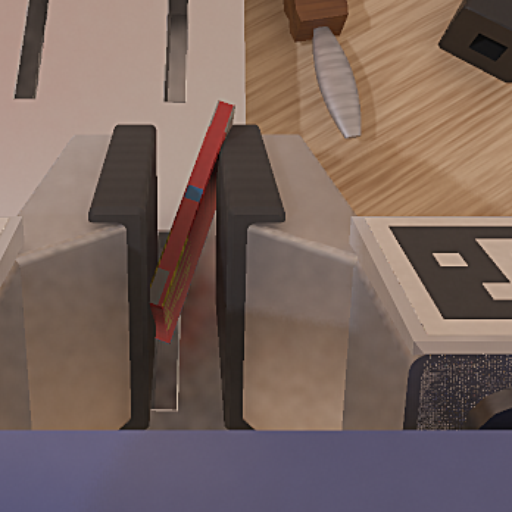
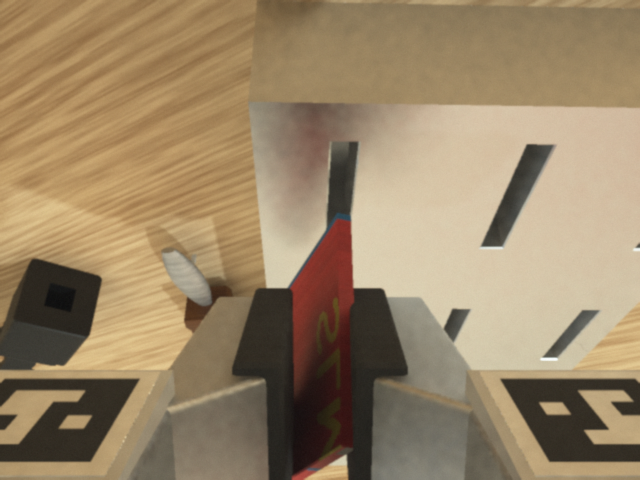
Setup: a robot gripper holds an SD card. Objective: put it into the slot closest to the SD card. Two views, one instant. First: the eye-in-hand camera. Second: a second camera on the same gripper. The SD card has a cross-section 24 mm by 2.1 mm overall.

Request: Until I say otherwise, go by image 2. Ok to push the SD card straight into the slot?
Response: Not yet. Twist the SD card 18° counterclockwise, as seen from its back end. Move the SD card 3.8 mm right and 7.0 mm towards the camera. Then guide it straight in.
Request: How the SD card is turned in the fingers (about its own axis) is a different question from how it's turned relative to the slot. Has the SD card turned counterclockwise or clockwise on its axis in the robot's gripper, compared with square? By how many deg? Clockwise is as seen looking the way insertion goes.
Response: 20° clockwise
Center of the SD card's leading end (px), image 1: [191, 261]
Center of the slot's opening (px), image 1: [166, 315]
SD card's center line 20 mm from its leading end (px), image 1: [191, 226]
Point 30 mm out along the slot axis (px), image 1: [158, 282]
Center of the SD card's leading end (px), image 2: [315, 254]
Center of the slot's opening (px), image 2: [340, 200]
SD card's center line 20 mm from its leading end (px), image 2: [315, 378]
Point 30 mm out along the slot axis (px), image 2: [345, 393]
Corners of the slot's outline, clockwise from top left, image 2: [331, 142], [358, 142], [346, 246], [325, 246]
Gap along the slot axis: 5.1 mm
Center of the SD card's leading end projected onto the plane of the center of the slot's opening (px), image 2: [315, 227]
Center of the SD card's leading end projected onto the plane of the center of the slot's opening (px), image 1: [191, 267]
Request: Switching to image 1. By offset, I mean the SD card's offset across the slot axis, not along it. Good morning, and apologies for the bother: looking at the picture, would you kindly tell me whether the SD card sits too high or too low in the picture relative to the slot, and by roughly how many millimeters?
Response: Too high, by 7.1 mm
